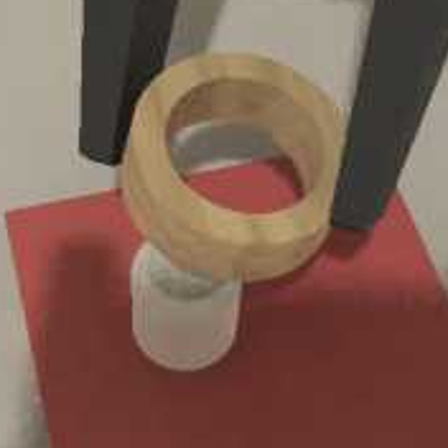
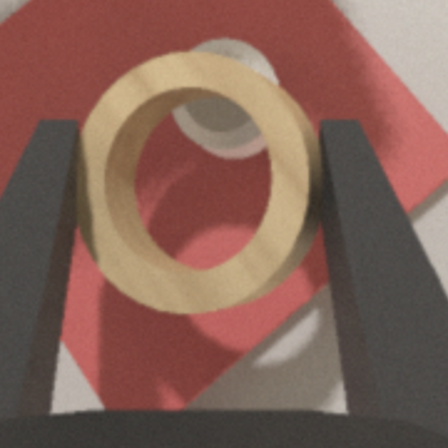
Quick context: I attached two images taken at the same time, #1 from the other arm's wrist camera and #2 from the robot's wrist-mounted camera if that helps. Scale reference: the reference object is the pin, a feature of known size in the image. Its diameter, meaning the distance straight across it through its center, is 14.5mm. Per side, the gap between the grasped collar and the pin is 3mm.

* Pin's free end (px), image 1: (187, 265)
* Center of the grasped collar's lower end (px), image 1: (228, 184)
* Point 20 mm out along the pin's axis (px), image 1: (191, 173)
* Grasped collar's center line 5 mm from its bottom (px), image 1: (237, 164)
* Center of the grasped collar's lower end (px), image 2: (211, 181)
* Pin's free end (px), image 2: (221, 90)
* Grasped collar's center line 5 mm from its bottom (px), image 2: (199, 179)
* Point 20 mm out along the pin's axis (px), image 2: (200, 65)
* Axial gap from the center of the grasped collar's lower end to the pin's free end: 3.6 mm
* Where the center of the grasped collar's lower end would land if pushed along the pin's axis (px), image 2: (215, 183)
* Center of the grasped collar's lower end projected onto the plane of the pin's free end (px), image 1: (227, 200)
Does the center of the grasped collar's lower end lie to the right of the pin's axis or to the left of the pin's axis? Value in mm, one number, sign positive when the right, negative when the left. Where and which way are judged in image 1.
+4.7
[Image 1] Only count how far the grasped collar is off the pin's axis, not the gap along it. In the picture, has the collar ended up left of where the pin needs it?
No
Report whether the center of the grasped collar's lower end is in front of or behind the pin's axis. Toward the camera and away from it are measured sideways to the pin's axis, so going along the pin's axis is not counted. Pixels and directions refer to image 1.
Behind
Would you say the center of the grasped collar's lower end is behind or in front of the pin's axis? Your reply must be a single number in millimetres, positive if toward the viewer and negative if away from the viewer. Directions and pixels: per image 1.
-10.6
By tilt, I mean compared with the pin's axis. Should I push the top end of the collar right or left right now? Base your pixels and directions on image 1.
Left
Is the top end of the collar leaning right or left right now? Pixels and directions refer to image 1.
Right
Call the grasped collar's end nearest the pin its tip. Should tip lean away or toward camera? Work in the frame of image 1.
toward
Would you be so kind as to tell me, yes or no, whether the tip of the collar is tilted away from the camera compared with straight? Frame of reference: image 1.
Yes
